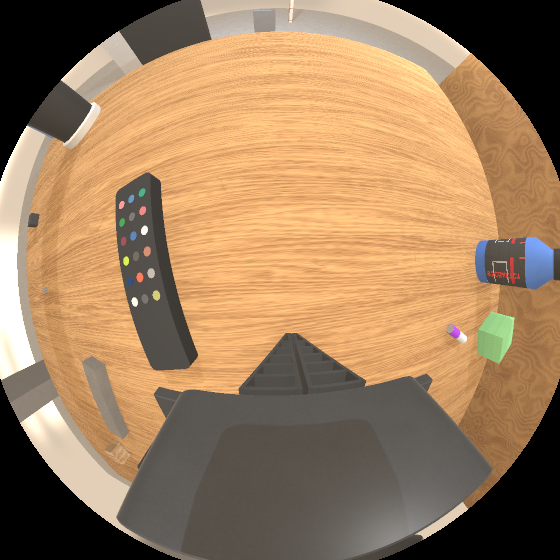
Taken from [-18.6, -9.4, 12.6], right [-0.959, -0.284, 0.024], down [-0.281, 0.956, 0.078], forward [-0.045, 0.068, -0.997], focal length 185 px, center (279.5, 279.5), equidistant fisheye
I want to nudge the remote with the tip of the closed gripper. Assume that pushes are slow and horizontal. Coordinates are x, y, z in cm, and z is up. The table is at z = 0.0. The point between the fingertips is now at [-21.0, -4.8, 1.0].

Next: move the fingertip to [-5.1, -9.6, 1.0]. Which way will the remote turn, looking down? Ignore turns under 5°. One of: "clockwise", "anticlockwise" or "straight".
anticlockwise

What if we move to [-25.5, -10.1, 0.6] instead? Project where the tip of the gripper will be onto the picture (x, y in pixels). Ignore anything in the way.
[370, 284]

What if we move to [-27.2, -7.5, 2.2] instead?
[388, 328]

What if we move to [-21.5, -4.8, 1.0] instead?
[297, 342]
